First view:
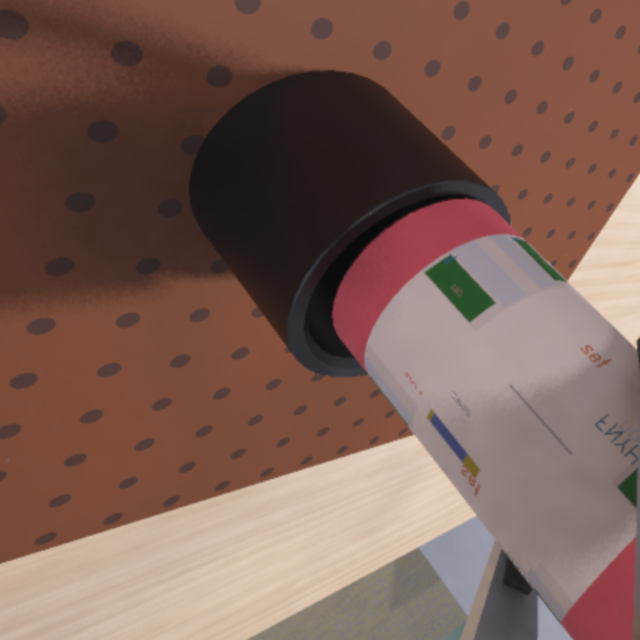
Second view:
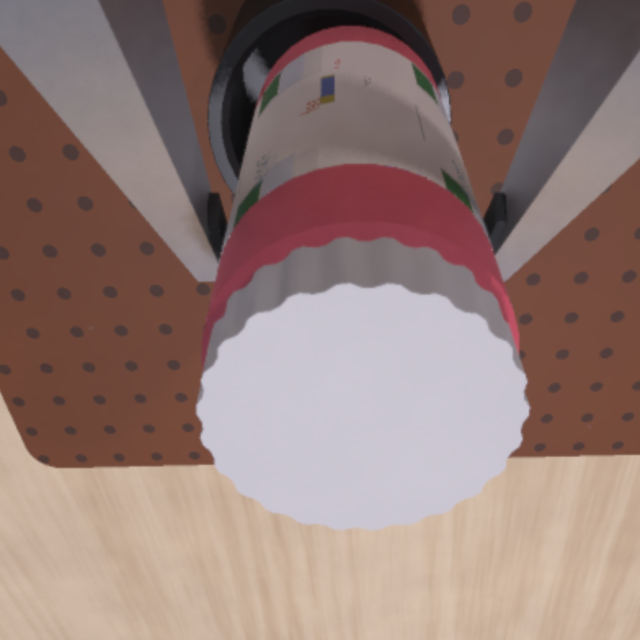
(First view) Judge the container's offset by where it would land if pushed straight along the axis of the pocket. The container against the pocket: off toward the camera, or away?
toward the camera

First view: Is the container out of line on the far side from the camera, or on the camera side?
On the camera side, 4.0 mm.

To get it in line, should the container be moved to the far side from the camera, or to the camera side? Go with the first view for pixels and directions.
To the far side from the camera, 4.0 mm.

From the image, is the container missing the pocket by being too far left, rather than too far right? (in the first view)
No
